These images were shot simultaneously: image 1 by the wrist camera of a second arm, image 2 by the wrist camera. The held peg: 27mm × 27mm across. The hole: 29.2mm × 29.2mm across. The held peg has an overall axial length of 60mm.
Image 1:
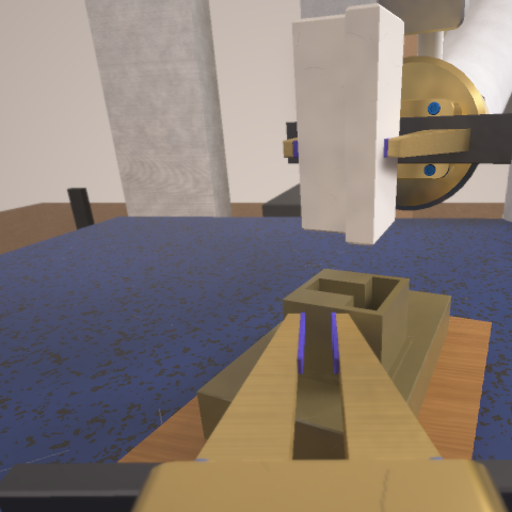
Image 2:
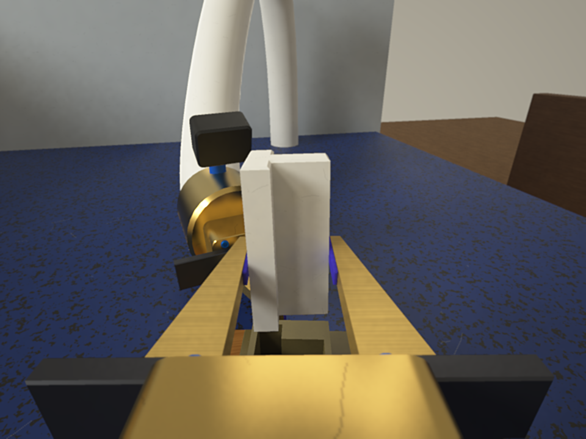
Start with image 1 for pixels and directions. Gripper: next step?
Tilt the held peg's back end 4° away from the camera, pivoting on its tip. Twist it 2° clockwise, as seen from its back end. Move the held peg 1.3 mm right. Then slide it straight in.
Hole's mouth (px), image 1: (349, 288)
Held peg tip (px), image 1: (345, 230)
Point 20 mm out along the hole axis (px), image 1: (349, 232)
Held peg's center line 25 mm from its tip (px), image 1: (344, 151)
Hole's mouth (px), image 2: (289, 349)
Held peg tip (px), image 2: (292, 308)
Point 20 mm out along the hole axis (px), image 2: (289, 312)
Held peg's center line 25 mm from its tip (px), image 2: (290, 251)
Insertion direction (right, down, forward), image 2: [0.00, 0.90, 0.43]
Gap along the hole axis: 21.1 mm
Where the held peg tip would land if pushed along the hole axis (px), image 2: (292, 347)
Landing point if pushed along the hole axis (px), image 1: (345, 289)
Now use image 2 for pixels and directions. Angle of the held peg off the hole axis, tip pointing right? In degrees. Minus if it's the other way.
1
